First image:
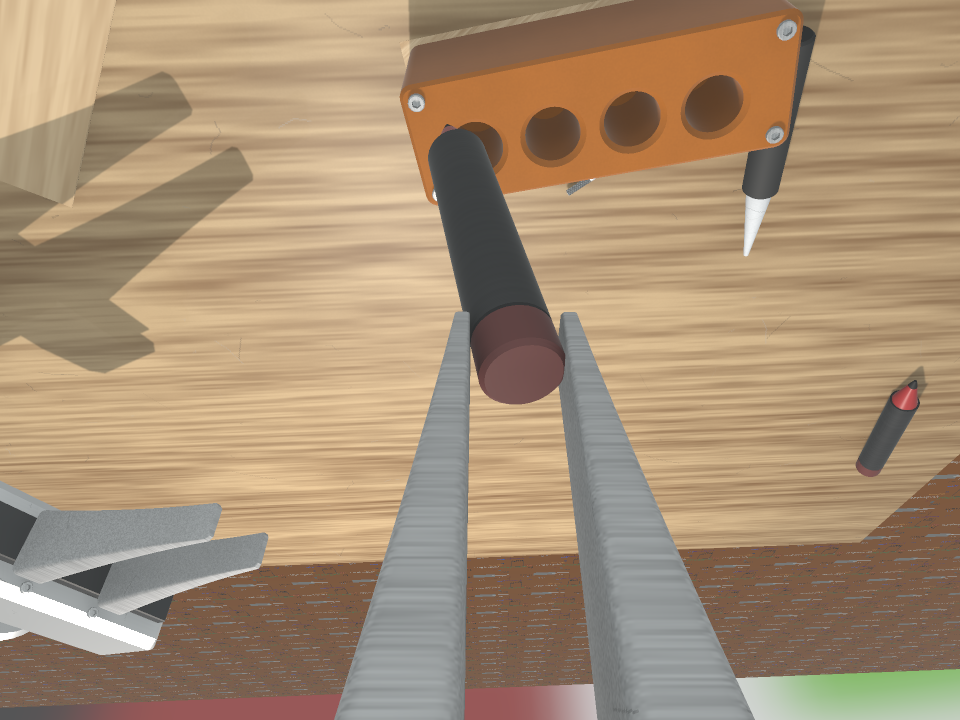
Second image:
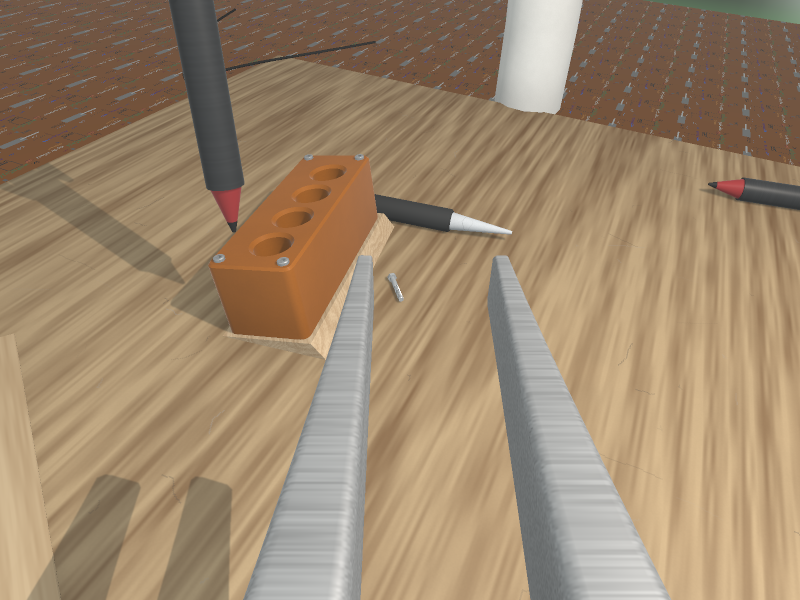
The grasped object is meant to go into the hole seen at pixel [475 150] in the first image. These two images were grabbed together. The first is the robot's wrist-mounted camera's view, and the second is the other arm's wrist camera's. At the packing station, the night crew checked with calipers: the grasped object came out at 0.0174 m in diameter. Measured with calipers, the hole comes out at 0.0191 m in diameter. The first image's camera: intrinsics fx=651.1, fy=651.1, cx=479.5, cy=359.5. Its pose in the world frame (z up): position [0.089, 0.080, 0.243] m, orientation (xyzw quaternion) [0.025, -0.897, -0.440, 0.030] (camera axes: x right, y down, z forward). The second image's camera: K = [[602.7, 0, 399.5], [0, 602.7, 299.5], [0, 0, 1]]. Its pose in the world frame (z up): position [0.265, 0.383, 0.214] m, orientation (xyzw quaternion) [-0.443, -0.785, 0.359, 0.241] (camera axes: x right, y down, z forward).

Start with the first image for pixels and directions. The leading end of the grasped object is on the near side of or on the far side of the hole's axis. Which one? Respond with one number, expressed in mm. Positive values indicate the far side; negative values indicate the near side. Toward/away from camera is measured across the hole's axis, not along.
-12.1
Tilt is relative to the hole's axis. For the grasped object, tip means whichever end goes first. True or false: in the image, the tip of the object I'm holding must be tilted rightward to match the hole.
True
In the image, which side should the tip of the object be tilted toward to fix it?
Right
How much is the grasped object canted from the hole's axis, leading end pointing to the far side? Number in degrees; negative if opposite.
1
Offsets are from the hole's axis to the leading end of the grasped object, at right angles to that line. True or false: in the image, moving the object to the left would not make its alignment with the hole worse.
False
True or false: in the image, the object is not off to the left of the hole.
False
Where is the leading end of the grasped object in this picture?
(447, 126)
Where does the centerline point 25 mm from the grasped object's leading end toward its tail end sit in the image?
(457, 160)
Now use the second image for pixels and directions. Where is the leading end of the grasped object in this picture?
(234, 232)
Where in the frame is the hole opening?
(271, 243)
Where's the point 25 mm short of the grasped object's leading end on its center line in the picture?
(224, 181)
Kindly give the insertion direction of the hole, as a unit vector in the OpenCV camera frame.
[0.11, 0.80, 0.59]
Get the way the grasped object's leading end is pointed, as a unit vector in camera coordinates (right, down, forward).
[0.05, 0.88, 0.47]
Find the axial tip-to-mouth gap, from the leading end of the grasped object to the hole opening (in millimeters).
10.0
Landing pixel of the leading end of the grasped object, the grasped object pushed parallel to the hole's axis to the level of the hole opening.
(239, 249)
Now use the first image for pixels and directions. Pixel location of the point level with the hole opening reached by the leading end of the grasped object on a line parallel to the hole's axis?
(448, 114)
